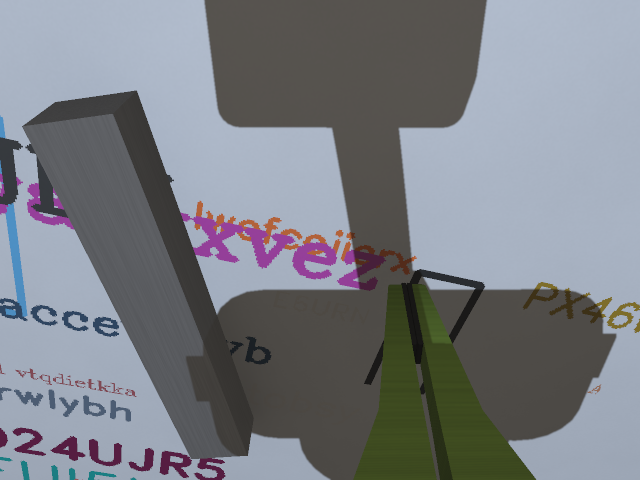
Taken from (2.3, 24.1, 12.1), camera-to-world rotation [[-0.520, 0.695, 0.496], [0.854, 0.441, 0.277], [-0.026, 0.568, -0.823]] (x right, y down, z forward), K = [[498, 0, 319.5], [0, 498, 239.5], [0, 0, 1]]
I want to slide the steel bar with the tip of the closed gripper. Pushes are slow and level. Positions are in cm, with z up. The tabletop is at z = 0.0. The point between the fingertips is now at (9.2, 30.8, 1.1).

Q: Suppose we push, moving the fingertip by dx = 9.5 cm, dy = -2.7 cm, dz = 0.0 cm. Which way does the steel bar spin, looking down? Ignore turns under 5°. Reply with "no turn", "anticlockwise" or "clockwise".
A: clockwise

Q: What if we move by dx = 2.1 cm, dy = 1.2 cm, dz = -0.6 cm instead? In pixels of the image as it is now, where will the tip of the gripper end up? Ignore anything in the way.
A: (392, 337)

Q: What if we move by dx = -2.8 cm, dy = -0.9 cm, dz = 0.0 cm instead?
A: (441, 208)

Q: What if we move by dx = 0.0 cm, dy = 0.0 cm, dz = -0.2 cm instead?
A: (404, 288)
